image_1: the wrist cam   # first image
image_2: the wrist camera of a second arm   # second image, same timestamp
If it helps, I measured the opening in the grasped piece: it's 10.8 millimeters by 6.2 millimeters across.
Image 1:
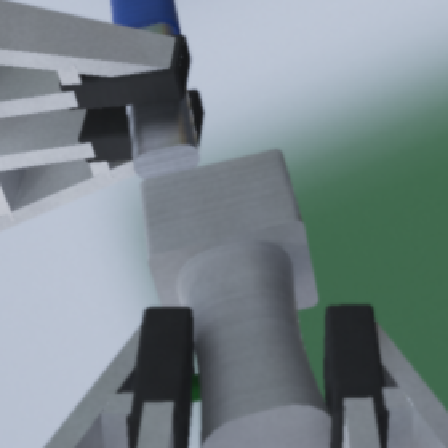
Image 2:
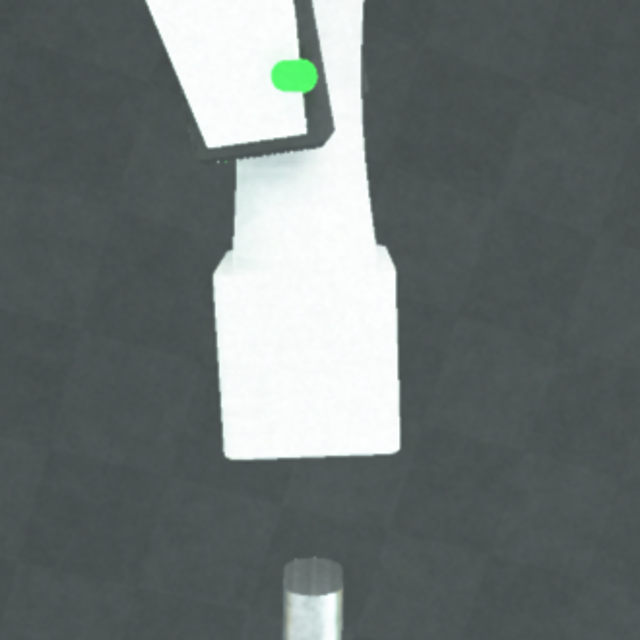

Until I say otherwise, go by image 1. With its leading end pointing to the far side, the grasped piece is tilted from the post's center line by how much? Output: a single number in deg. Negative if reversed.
3
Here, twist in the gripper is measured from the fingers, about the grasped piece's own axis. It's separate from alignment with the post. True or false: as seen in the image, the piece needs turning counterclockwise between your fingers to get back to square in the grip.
False
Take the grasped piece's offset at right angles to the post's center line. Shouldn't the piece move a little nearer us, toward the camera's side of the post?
No
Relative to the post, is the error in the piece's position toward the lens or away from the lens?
Toward the lens
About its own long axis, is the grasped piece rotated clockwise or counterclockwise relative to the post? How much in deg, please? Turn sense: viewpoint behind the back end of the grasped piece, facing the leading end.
0°
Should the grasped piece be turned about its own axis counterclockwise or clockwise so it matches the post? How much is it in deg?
0°
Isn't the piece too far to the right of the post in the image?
Yes
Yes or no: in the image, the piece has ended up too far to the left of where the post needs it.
No
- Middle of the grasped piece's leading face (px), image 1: [220, 205]
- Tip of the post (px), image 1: [167, 162]
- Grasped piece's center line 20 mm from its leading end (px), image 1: [240, 303]
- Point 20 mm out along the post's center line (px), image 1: [181, 256]
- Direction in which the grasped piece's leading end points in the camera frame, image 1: [-0.22, -0.55, 0.81]
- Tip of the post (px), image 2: [313, 576]
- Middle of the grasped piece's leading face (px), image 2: [313, 429]
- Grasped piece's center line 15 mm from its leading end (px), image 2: [306, 270]
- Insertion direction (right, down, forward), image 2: [-0.04, 0.96, 0.27]
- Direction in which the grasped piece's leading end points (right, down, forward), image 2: [0.03, 0.96, 0.27]
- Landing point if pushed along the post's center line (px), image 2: [311, 552]
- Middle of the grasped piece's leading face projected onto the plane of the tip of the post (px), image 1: [209, 151]
